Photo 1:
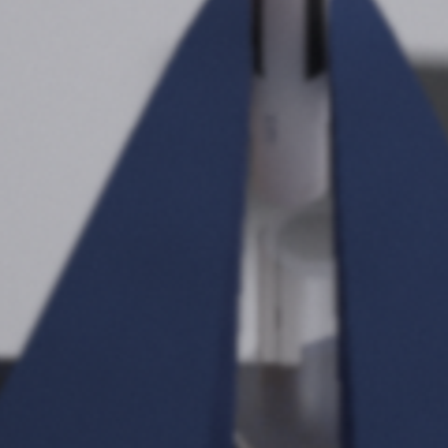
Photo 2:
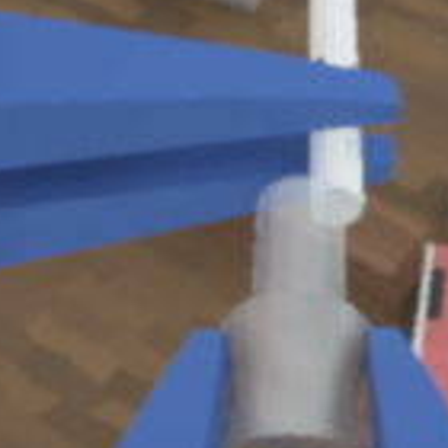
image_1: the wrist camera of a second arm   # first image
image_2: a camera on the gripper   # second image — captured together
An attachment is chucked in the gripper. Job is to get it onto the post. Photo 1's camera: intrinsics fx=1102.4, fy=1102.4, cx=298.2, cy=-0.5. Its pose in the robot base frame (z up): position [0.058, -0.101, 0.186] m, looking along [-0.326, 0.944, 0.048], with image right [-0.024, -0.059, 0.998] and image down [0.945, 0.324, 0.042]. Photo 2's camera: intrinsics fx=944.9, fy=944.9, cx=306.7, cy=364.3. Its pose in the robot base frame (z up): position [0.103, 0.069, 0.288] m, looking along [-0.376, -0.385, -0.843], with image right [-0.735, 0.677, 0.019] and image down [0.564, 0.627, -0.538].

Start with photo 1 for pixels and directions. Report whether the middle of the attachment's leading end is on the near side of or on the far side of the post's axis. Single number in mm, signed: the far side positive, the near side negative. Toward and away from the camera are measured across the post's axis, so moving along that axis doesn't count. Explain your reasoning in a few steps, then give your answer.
Photo 1: leading end at (316, 236), post at (290, 183)
Photo 2: leading end at (300, 207), post at (336, 207)
Let g be the gap along the axis, d the offset away from photo 1's camera, and s the offset to the right in photo 1
s ≈ 2.6 mm
In photo 1 it looks 5.1 mm out along the axis: 0.79 g - 0.61 d + 0.01 s = 5.1
In photo 2 it looks -4.7 mm across the axis (right is positive): 1.0 d + 0.03 s = -4.7
Solving: g = 2.7 mm, d = -4.8 mm
Answer: -4.8
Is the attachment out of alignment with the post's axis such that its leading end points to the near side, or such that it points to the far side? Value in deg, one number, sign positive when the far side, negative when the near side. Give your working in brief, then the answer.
Leading end at (316, 236)
20 mm back along its center line: (311, 386)
If it were straight, that would be at (315, 383)
The difference has a component of 2.4 px to the near side
At about 7.38 px/mm, that's 2.4 / 7.38 = 0.3 mm
Its tail end leans asin(0.3 / 20) = 1° that way, so its leading end points to the far side
Answer: 1
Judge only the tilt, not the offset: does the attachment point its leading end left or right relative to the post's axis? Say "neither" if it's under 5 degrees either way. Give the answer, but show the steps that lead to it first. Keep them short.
Leading end at (316, 236)
20 mm back along its center line: (311, 386)
If it were straight, that would be at (315, 383)
The difference has a component of 4.1 px left
At about 9.46 px/mm, that's 4.1 / 9.46 = 0.4 mm
Its tail end leans asin(0.4 / 20) = 1° that way, so its leading end points right
Answer: neither
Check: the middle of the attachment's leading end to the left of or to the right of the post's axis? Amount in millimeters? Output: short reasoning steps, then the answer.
Leading end at (316, 236), post at (290, 183)
Gap along the axis ≈ 2.7 mm
Pushed straight on, it lands at (316, 214)
Its miss has a component of 26.7 px right
Scale that way ≈ 10.2 px/mm
Offset = 26.7 / 10.2 = 2.6 mm
Answer: Right, 2.6 mm
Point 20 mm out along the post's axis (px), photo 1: (291, 331)
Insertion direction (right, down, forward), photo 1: [0.00, -0.88, -0.47]
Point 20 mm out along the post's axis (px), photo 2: (338, 321)
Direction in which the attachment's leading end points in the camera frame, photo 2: [0.02, -0.82, 0.57]
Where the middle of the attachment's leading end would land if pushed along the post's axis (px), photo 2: (300, 193)
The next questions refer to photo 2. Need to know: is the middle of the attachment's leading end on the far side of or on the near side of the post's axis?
Near side
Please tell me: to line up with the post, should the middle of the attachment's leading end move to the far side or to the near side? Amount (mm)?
Far side, 2.6 mm
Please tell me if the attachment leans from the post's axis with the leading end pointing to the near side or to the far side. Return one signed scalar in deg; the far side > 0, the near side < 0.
-1
